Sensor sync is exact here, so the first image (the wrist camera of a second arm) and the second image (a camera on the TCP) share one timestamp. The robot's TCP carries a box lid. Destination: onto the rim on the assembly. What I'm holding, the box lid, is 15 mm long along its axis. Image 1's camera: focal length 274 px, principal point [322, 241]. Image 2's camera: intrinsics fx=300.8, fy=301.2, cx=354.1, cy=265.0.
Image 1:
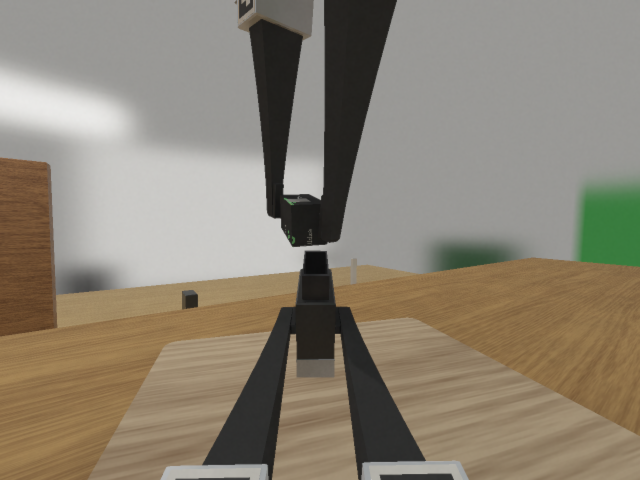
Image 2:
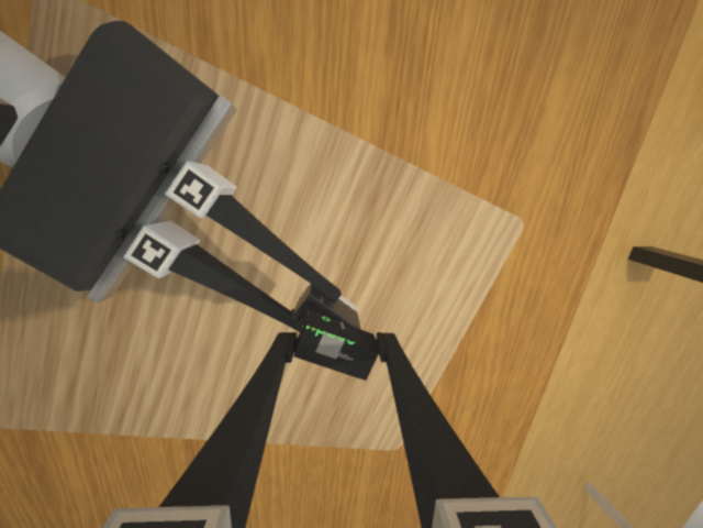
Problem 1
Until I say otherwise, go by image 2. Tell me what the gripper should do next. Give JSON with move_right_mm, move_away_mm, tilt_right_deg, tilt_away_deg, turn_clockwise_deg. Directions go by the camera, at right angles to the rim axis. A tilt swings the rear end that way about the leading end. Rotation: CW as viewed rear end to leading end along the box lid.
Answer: {"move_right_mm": -4.3, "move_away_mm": 3.9, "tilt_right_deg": -2, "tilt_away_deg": -1, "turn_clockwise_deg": 15}

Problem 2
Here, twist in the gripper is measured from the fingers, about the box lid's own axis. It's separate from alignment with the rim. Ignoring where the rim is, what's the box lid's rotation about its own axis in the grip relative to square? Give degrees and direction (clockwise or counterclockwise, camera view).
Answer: 22° clockwise
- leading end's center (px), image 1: [301, 235]
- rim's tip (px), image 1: [315, 261]
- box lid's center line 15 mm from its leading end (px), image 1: [301, 199]
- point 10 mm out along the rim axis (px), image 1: [315, 239]
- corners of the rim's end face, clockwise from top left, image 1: [304, 250], [326, 250], [329, 275], [301, 275]
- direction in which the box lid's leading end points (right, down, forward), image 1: [-0.01, 0.96, 0.29]
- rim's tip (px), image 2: [325, 333]
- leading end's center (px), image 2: [335, 335]
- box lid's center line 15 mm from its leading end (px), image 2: [337, 354]
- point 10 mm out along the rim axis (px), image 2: [325, 343]
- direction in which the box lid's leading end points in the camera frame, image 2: [-0.10, -0.22, 0.97]
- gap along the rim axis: 11.0 mm
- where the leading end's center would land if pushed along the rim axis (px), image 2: [335, 325]
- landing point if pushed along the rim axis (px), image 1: [302, 260]

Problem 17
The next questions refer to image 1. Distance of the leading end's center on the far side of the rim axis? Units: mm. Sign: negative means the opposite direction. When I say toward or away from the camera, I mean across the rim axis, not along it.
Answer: +1.5

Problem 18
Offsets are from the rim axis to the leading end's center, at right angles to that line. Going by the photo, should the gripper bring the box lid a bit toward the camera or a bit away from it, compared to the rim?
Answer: A bit toward the camera, 1.5 mm.

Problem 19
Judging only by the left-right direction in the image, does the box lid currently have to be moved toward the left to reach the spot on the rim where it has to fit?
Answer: No

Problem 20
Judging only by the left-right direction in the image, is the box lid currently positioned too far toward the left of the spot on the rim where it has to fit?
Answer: Yes
